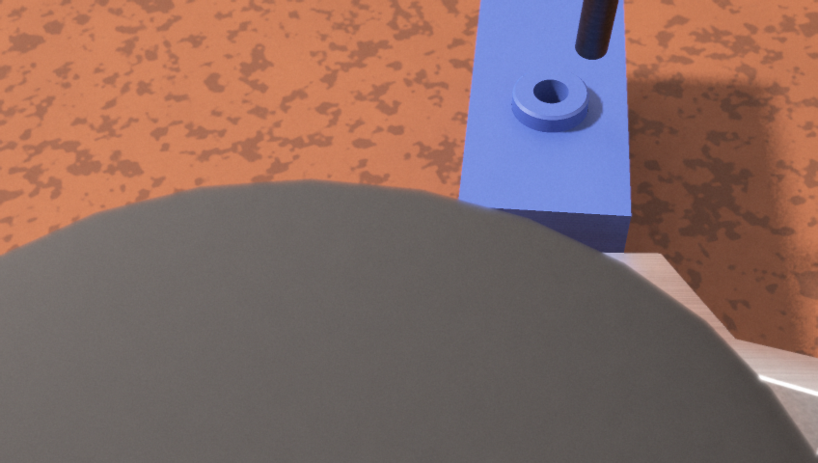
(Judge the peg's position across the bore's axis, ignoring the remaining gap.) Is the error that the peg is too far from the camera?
Yes
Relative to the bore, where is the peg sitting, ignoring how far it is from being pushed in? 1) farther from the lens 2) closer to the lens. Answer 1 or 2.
1
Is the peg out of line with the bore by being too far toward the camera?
No
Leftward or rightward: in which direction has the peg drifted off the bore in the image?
Rightward
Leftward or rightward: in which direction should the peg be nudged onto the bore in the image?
Leftward
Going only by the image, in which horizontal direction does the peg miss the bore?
Rightward
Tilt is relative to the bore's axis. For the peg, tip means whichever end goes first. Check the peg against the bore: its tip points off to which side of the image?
Left
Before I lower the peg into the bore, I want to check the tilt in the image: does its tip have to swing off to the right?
Yes
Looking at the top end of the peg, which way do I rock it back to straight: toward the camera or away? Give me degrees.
Away from the camera, 10°
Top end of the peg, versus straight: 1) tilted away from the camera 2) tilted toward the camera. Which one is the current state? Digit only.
2
